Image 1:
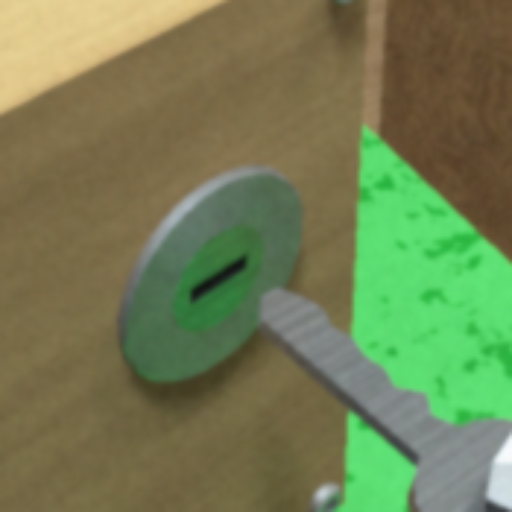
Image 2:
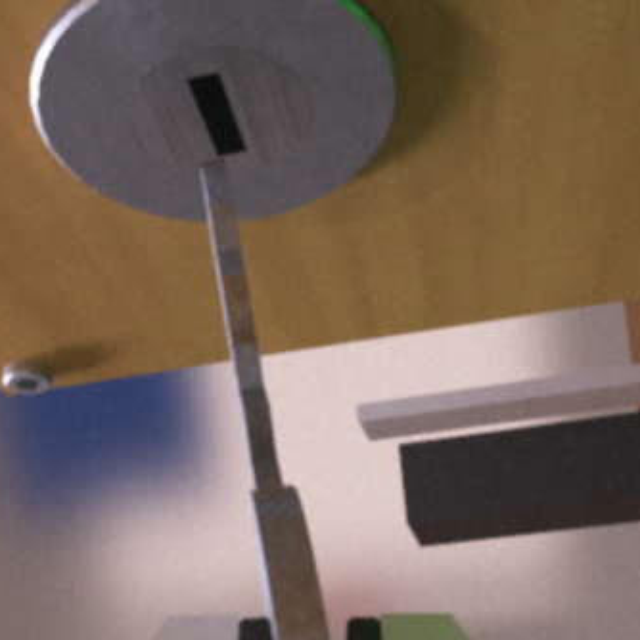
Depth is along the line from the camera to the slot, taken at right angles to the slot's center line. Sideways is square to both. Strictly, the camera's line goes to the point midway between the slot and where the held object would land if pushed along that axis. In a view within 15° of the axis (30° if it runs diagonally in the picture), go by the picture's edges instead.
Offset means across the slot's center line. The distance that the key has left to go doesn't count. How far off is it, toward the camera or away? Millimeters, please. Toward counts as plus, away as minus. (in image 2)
+1.9 mm

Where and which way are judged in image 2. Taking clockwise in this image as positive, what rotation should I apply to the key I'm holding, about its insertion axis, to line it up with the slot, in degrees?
-11°

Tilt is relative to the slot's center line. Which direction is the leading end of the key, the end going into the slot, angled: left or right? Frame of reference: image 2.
left

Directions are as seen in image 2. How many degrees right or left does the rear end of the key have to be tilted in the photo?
6° left.
